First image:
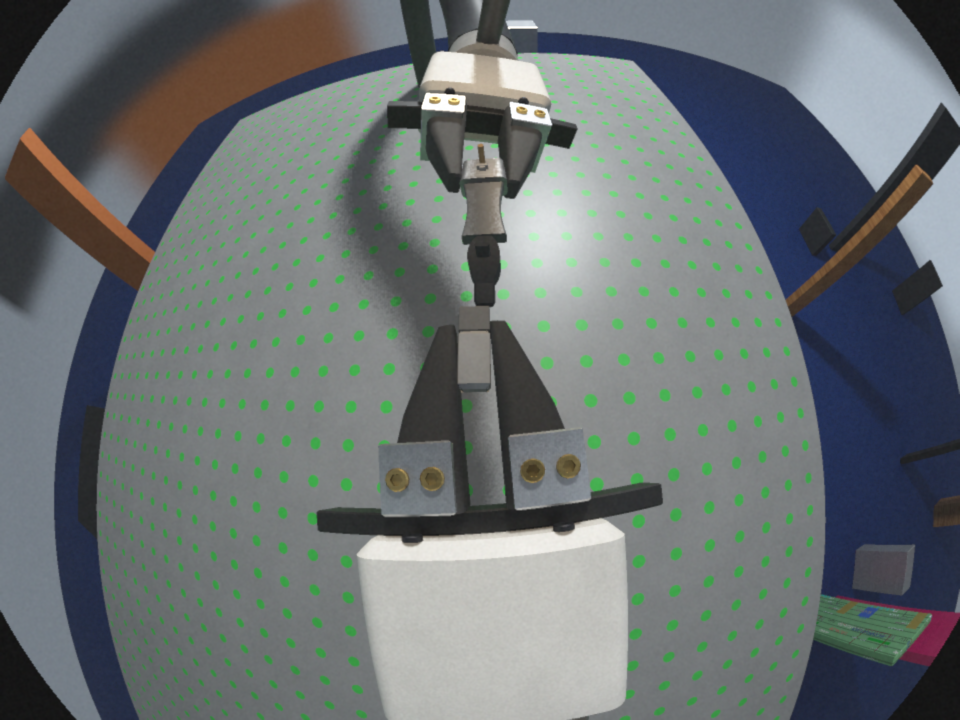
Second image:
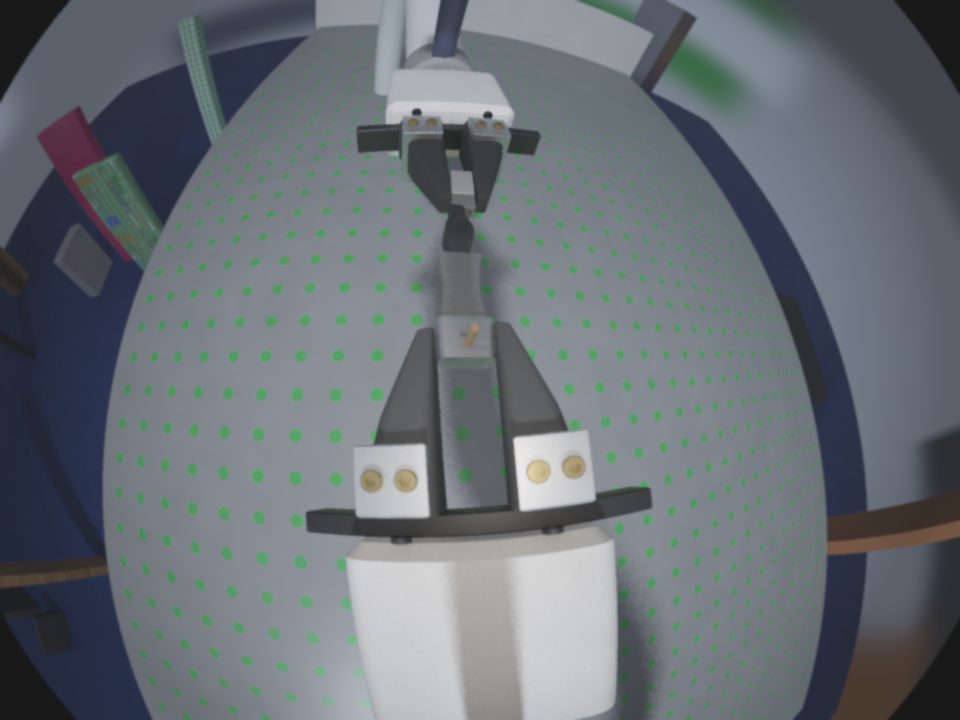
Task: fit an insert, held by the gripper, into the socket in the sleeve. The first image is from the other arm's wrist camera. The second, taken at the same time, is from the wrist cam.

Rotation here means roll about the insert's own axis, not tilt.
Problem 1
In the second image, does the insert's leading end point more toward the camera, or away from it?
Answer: Away
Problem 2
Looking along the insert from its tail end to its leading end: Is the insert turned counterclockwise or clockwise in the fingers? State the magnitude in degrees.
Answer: 13° clockwise
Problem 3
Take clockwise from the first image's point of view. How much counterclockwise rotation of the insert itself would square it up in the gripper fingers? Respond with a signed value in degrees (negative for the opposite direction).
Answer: -13
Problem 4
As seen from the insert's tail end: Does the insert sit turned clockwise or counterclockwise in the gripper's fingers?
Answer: Clockwise
